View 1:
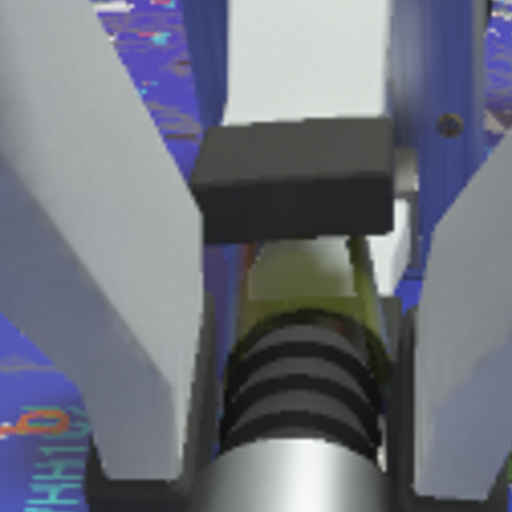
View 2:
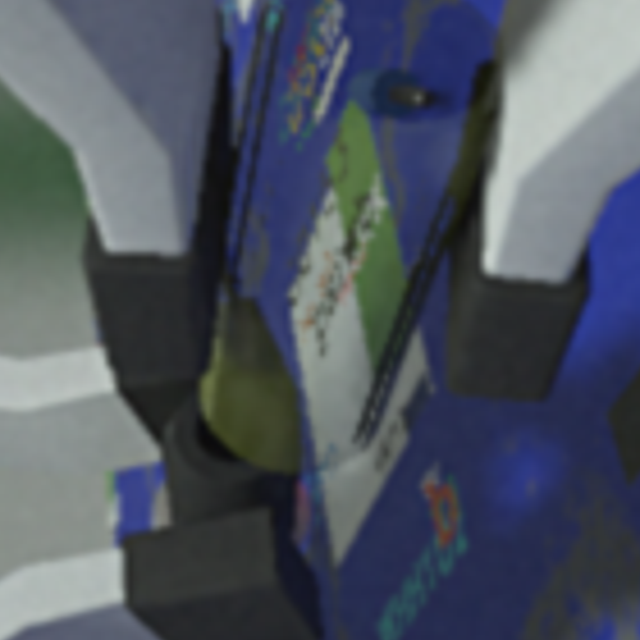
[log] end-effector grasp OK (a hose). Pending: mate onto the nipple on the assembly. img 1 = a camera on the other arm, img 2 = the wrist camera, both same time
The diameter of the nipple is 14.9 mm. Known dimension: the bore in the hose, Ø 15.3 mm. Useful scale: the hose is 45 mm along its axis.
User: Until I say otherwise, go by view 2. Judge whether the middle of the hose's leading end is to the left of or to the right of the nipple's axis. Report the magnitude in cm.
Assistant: 0.61 cm right

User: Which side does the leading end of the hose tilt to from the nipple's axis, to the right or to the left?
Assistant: Left

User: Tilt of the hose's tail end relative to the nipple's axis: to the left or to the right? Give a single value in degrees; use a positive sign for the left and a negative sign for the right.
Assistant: -6
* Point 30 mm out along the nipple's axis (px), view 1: [316, 227]
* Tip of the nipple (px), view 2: [231, 430]
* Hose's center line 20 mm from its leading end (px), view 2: [326, 267]
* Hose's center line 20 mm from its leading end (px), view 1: [302, 297]
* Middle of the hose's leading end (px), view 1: [308, 379]

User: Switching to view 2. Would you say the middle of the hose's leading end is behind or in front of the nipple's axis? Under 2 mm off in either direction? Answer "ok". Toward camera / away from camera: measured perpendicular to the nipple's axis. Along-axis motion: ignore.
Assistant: ok
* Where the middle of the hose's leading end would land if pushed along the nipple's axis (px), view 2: [291, 429]
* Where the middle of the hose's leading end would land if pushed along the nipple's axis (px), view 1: [305, 420]
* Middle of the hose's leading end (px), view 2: [293, 395]

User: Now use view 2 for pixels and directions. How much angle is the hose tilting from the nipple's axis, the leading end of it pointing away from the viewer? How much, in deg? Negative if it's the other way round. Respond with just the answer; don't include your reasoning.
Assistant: -5

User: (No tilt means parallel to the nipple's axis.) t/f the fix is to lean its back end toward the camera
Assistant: true
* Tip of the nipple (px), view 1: [304, 373]
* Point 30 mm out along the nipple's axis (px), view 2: [227, 261]
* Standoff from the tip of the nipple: 0.71 cm
